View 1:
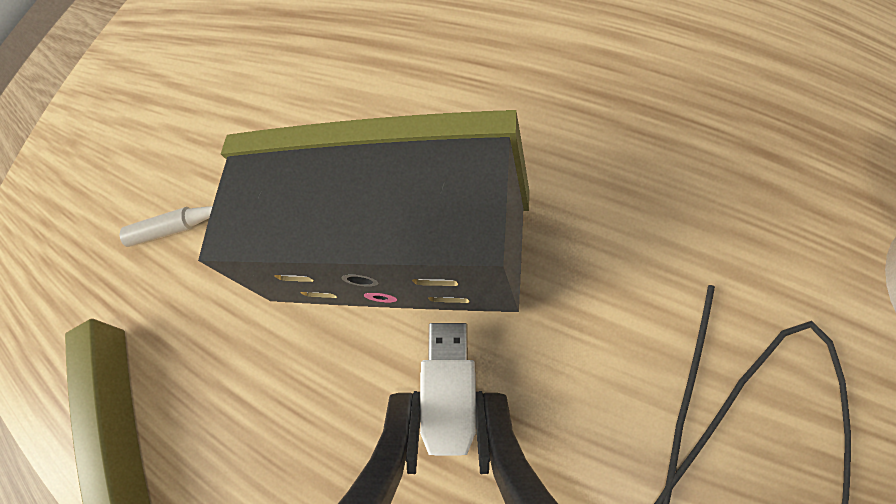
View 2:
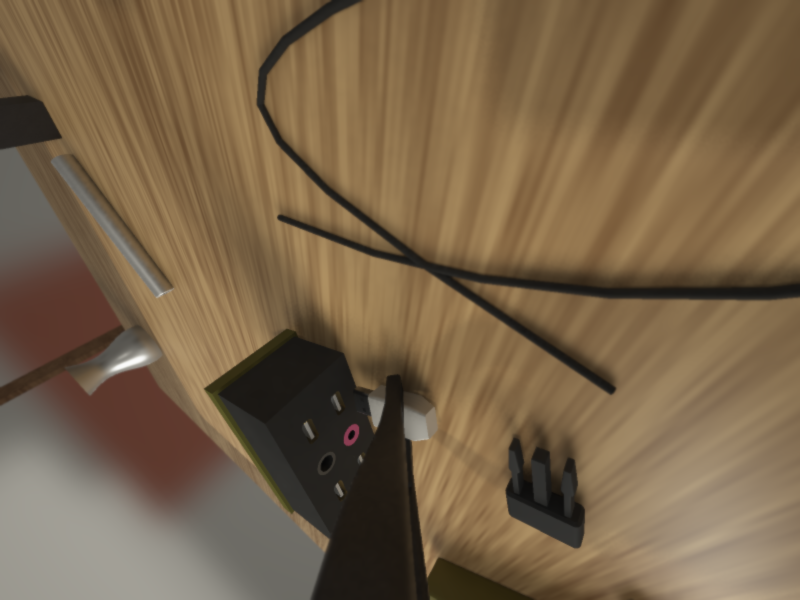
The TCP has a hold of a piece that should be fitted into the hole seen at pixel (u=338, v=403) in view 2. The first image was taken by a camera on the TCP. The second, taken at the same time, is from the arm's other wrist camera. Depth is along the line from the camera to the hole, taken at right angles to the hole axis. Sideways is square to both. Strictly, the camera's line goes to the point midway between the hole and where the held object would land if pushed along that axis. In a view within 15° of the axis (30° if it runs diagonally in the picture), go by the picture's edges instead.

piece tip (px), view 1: (447, 324)
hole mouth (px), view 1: (448, 300)
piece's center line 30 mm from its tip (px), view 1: (447, 430)
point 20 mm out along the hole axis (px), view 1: (441, 372)
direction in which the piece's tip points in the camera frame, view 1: [0.00, -0.94, 0.34]
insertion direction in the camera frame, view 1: [0.09, -0.93, 0.35]
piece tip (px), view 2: (358, 398)
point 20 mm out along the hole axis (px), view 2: (374, 420)
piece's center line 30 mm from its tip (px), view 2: (416, 417)
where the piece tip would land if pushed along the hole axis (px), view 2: (349, 394)
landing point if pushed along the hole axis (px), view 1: (449, 305)
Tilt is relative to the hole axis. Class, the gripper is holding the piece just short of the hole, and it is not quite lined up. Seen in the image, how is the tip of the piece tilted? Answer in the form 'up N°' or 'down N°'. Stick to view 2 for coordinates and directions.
down 4°
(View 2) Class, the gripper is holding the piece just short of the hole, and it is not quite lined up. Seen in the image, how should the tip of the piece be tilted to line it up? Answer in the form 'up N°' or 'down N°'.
up 4°
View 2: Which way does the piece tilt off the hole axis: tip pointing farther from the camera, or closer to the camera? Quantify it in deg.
farther, 4°
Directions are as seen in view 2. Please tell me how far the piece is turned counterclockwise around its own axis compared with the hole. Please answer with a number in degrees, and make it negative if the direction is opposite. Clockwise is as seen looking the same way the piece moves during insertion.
-13
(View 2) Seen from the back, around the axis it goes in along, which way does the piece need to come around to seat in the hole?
Counterclockwise
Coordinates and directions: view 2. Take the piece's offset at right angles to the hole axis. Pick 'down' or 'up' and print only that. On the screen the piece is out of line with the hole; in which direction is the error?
up
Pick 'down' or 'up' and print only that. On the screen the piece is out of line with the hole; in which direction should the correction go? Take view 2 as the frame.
down
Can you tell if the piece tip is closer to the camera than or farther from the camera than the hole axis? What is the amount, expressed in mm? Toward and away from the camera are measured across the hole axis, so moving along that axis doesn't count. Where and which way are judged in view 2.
farther, 4.1 mm
